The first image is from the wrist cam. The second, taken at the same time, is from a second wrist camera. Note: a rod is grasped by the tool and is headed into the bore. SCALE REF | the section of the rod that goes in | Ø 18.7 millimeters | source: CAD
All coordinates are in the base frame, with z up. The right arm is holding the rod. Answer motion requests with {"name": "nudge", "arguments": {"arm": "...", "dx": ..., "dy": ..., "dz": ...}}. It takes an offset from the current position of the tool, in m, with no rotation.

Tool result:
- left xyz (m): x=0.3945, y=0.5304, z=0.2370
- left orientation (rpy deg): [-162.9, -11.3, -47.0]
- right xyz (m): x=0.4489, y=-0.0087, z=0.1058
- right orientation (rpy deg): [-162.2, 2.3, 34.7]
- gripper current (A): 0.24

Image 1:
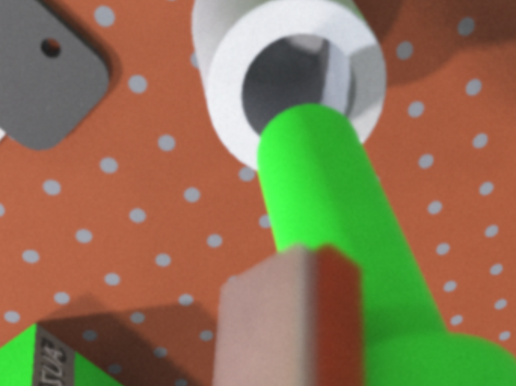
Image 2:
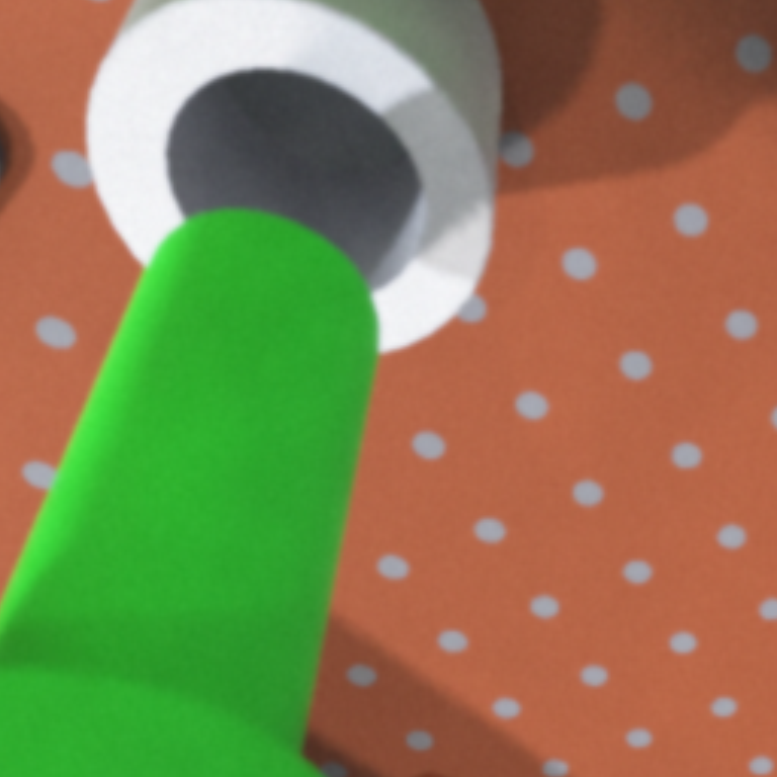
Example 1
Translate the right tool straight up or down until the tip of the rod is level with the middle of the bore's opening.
{"name": "nudge", "arguments": {"arm": "right", "dx": 0.0000, "dy": 0.0000, "dz": -0.0180}}

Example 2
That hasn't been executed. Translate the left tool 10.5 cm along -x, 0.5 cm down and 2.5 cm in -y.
{"name": "nudge", "arguments": {"arm": "left", "dx": -0.1050, "dy": -0.0250, "dz": -0.0050}}

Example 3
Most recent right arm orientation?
[-162.2, 2.3, 34.7]
